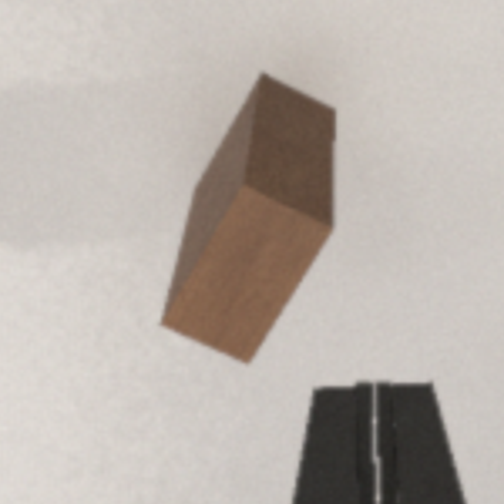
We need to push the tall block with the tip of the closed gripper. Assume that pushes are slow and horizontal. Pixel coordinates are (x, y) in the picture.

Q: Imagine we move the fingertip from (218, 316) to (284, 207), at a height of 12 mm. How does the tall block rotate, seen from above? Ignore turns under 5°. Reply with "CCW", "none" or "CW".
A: CCW

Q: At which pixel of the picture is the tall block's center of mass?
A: (255, 206)
